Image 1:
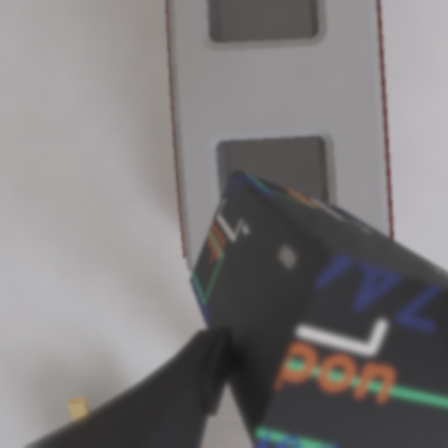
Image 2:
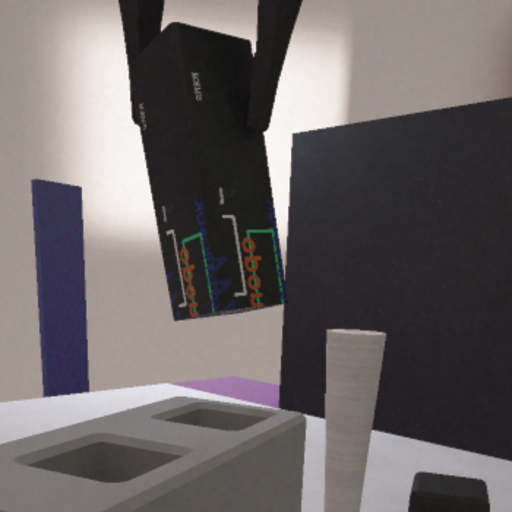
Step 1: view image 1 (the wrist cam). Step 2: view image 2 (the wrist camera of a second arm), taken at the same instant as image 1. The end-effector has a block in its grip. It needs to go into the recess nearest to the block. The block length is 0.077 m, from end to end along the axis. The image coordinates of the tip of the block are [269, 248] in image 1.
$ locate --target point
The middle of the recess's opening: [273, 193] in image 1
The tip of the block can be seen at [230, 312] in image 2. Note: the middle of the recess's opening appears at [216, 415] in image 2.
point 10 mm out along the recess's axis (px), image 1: [273, 201]
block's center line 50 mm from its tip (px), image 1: [331, 320]
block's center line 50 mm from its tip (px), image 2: [204, 148]
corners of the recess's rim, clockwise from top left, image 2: [153, 417], [200, 402], [273, 412], [234, 430]
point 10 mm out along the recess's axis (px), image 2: [216, 385]
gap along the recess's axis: 33.2 mm
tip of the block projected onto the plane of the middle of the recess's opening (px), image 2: [227, 412]
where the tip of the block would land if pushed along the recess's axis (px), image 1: [270, 215]
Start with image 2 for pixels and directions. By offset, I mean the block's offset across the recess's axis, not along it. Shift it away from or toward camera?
Toward
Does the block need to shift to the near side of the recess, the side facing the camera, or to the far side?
near
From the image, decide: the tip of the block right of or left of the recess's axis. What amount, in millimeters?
right, 4.0 mm
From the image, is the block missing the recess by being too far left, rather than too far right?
No
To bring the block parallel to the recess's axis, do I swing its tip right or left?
left
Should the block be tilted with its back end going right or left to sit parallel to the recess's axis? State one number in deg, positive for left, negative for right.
-11
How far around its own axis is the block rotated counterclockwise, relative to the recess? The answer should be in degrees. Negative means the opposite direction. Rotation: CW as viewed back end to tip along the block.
-26
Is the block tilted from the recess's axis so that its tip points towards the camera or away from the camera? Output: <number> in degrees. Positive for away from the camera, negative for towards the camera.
-5
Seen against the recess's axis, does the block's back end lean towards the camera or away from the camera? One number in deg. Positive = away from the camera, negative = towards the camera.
5
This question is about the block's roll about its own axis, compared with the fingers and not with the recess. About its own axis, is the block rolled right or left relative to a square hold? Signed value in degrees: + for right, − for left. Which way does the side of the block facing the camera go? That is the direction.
-26
